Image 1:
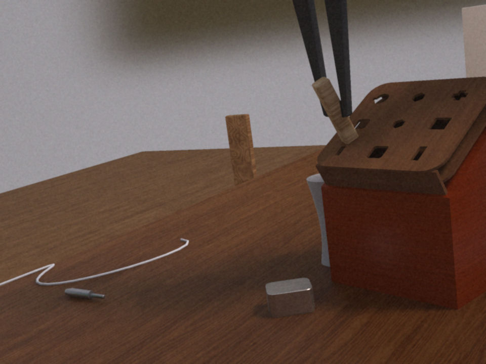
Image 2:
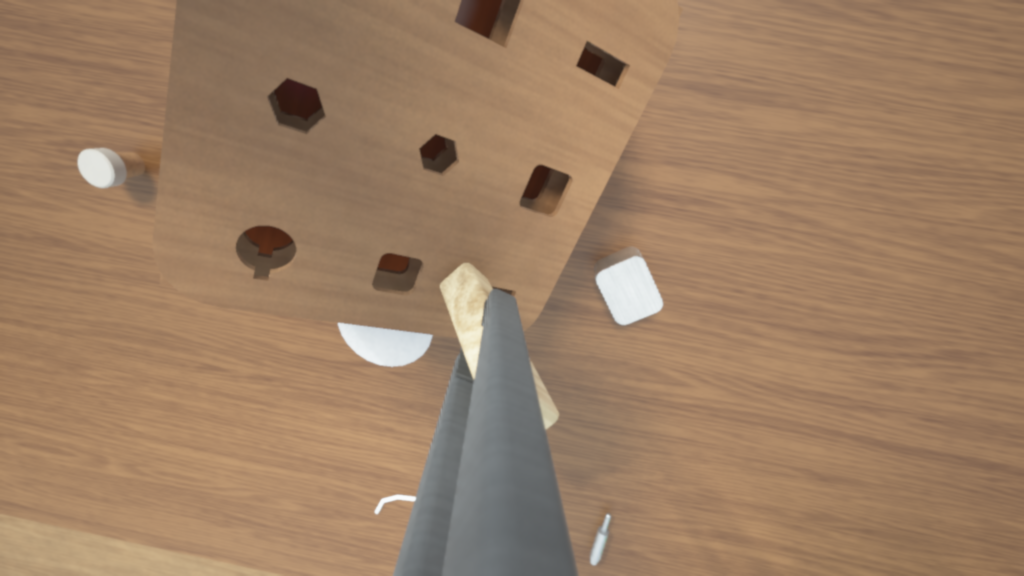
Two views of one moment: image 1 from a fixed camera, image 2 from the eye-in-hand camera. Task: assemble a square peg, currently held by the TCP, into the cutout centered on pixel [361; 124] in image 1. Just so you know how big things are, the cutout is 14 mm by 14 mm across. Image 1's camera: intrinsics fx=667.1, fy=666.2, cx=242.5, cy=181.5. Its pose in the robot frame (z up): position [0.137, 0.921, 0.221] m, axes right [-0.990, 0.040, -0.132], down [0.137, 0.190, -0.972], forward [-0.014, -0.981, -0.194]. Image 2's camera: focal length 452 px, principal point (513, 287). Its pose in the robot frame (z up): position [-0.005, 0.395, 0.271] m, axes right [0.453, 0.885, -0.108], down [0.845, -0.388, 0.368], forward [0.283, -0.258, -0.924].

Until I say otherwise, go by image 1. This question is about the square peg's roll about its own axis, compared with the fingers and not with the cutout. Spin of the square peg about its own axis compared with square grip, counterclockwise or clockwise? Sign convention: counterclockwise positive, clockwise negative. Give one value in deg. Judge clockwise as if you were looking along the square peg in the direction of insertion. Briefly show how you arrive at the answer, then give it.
Across its leading end, its midline runs from (344, 142) to (355, 135)
Square in the fingers, that would run from (346, 143) to (354, 134)
So it's rolled about 25° clockwise
Answer: -25

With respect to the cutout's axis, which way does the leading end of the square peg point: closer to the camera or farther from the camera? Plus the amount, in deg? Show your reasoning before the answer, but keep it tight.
Leading end at (350, 138)
50 mm back along its center line: (325, 92)
If it were straight, that would be at (326, 93)
The difference has a component of 0.9 px farther from the camera
At about 0.51 px/mm, that's 0.9 / 0.51 = 1.8 mm
Its back end leans asin(1.8 / 50) = 2° that way, so its leading end points closer to the camera
Answer: closer, 2°

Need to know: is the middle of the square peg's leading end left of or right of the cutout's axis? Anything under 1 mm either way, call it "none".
left

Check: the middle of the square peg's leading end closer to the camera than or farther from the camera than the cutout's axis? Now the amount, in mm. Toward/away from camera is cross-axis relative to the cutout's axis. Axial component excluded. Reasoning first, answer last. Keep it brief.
Image 1: leading end at (350, 138), cutout at (361, 124)
Image 2: leading end at (464, 283), cutout at (398, 274)
Let g be the gap along the axis, d the offset away from image 1's camera, and s the offset to the right in image 1
s ≈ -14.5 mm
In image 1 it looks -7.3 mm out along the axis: 0.87 g + 0.49 d + 0.01 s = -7.3
In image 2 it looks 19.9 mm across the axis (right is positive): -0.96 d - 0.26 s = 19.9
Solving: g = 1.2 mm, d = -16.8 mm
Answer: closer, 16.8 mm

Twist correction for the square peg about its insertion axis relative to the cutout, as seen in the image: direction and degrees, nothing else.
counterclockwise 28°

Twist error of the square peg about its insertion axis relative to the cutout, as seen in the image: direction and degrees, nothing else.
clockwise 28°
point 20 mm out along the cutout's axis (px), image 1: (352, 106)
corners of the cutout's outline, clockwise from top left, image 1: (359, 119), (371, 119), (363, 128), (351, 128)
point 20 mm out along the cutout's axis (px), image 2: (408, 309)
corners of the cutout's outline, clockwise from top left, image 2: (382, 251), (426, 260), (412, 296), (369, 289)
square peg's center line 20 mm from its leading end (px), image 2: (479, 318)
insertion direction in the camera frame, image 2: [-0.35, -0.52, 0.78]
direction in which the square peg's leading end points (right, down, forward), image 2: [-0.32, -0.54, 0.78]
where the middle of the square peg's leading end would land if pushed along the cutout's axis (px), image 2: (463, 281)
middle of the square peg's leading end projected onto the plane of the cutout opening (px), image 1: (350, 139)

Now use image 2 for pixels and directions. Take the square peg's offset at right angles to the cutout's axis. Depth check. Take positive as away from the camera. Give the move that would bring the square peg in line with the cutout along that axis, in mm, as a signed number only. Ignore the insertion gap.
-12.0

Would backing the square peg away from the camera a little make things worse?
Yes
